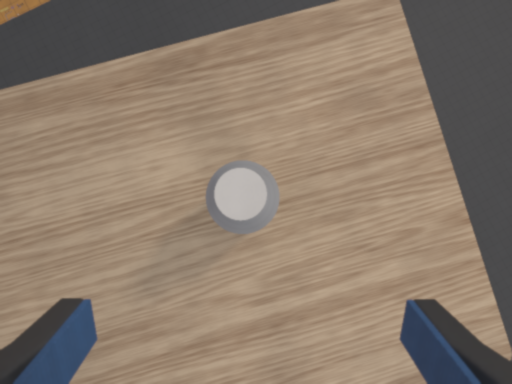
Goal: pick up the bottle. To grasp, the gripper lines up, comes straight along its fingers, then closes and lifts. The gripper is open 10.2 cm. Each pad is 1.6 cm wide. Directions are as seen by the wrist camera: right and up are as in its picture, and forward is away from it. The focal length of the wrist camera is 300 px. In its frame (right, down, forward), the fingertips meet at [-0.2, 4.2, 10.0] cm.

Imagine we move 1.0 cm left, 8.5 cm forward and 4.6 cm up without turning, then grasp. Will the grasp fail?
No.

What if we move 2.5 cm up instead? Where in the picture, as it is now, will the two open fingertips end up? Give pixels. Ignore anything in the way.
[95, 243] and [402, 245]

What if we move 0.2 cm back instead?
[90, 322] and [405, 322]
